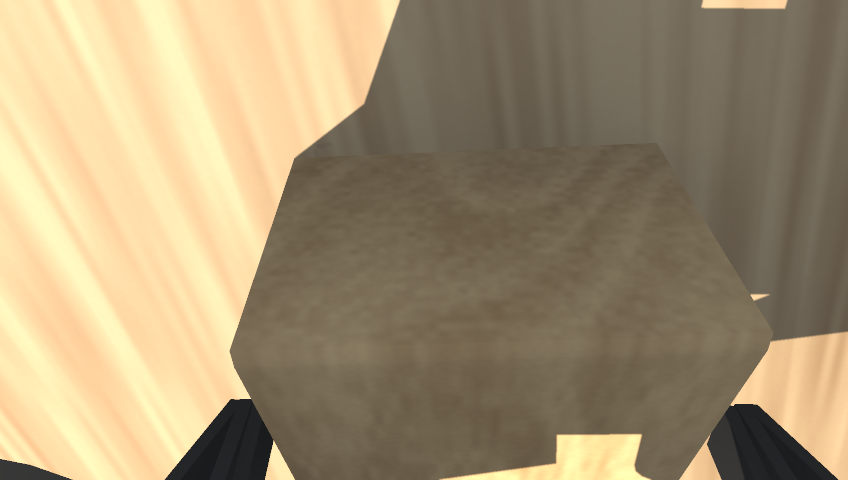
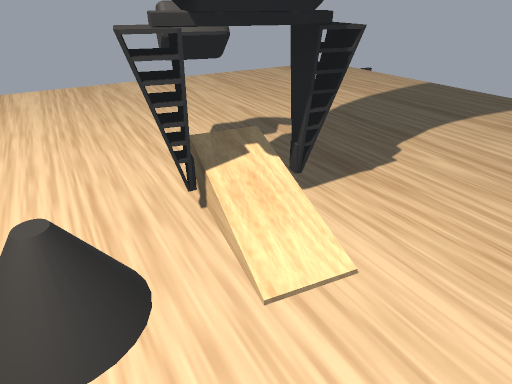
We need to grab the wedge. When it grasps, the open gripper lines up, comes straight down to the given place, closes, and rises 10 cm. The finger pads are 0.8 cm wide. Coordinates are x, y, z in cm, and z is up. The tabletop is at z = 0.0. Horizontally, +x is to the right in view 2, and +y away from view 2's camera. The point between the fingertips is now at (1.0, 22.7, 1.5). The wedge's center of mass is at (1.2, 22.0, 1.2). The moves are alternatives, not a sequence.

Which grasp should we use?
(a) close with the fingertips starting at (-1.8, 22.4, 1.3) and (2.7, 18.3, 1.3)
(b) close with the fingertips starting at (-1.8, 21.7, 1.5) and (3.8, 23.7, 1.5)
(b)
